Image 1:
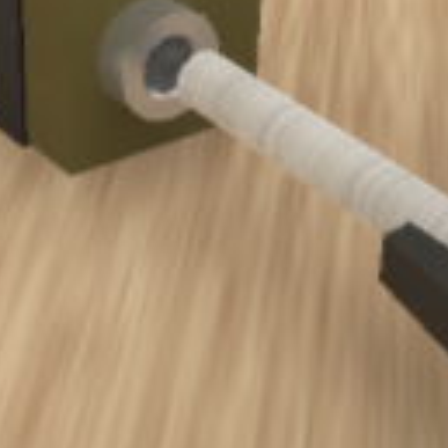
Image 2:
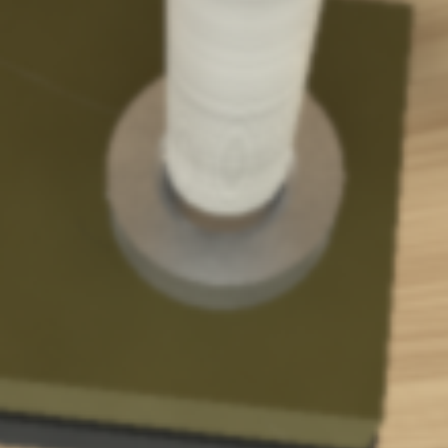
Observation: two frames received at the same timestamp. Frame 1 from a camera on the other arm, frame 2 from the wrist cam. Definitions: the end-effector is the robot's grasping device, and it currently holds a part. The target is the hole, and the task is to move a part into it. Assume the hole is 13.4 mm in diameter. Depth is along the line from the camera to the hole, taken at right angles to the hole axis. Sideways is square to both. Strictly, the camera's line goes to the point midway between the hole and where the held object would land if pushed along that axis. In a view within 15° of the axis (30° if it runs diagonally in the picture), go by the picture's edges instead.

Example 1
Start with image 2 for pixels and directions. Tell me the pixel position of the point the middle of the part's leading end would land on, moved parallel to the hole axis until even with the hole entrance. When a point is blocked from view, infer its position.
(223, 187)
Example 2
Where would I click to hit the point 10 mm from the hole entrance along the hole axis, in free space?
(227, 140)
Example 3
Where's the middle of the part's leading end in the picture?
(227, 156)
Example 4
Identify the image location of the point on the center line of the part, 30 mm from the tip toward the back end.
(238, 45)
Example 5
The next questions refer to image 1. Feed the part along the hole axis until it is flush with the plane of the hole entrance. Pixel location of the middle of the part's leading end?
(171, 59)
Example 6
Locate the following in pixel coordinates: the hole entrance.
(171, 67)
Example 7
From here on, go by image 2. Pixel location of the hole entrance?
(224, 170)
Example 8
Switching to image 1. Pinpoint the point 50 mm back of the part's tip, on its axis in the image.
(357, 179)
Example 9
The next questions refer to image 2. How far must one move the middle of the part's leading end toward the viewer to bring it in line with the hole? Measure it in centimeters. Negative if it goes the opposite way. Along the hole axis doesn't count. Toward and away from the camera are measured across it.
-0.19
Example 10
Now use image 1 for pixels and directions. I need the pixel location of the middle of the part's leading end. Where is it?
(200, 78)
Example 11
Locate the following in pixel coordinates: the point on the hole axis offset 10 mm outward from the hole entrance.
(199, 84)
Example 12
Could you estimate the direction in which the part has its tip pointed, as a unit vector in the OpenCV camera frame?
[-0.56, -0.42, 0.71]
